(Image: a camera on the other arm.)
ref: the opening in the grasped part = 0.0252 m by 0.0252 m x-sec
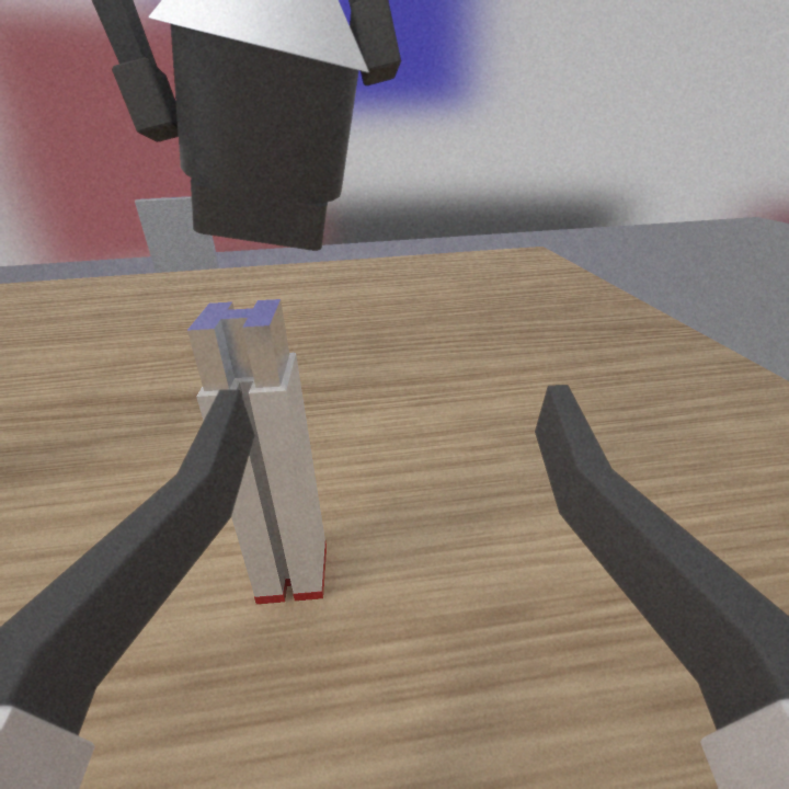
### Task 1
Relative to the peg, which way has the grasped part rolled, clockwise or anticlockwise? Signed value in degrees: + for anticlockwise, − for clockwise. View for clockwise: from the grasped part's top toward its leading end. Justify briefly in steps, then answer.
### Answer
Across its leading end, its midline runs from (202, 208) to (321, 227)
Matched to the peg, that would run from (203, 206) to (320, 229)
So it's rolled about 5° anticlockwise
Final answer: 5
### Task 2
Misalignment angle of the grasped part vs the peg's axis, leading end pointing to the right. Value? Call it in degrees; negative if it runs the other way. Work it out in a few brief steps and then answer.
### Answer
Leading end at (263, 218)
50 mm back along its center line: (272, 3)
If it were straight, that would be at (226, 0)
The difference has a component of 40.7 px to the right
At about 4.38 px/mm, that's 40.7 / 4.38 = 9.3 mm
Its top leans asin(9.3 / 50) = 11° that way, so its leading end points to the left
Final answer: -11
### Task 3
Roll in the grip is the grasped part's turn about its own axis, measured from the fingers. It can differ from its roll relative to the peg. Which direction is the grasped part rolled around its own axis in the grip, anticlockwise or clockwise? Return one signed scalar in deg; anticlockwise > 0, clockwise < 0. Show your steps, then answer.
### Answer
Across its leading end, its midline runs from (202, 208) to (321, 227)
Square in the fingers, that would run from (201, 210) to (320, 225)
So it's rolled about 5° clockwise
Final answer: -5
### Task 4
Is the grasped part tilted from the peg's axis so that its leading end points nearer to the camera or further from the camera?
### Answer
Further
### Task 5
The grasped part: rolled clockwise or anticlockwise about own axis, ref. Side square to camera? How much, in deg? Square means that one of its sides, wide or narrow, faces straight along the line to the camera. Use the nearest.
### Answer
Clockwise, 3°
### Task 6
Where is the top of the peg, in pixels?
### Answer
(237, 313)
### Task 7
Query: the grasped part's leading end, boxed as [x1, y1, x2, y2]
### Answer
[191, 188, 322, 252]
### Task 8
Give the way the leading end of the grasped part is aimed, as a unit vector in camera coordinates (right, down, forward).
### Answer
[-0.22, 0.74, 0.64]
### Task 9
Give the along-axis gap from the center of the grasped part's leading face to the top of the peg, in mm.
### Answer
28.3 mm
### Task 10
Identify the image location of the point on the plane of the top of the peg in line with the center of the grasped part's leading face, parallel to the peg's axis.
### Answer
(278, 309)
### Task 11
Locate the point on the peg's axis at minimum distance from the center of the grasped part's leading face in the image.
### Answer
(217, 221)
